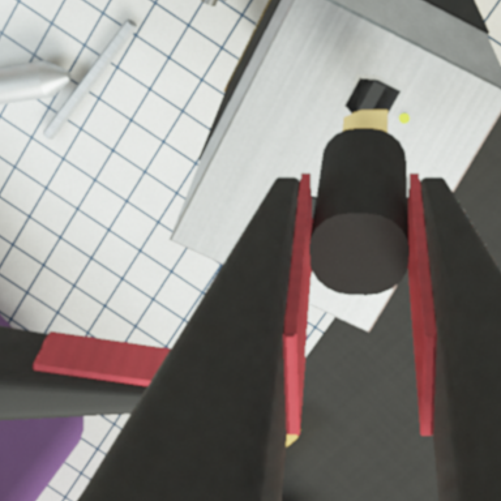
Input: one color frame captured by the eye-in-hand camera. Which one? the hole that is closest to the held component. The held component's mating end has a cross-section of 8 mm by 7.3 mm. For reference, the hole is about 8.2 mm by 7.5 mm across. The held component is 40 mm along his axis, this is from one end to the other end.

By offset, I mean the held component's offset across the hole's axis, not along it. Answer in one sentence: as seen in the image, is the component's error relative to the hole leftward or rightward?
Its error is leftward.
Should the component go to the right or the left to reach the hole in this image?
The right
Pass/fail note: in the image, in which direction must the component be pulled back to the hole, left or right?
Right
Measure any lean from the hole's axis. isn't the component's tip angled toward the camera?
yes
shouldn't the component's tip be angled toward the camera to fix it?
no
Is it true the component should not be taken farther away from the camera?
Yes
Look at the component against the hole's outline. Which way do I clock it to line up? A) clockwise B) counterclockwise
A
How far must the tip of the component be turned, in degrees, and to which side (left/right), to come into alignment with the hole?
2 degrees, left
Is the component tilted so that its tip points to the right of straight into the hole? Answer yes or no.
yes
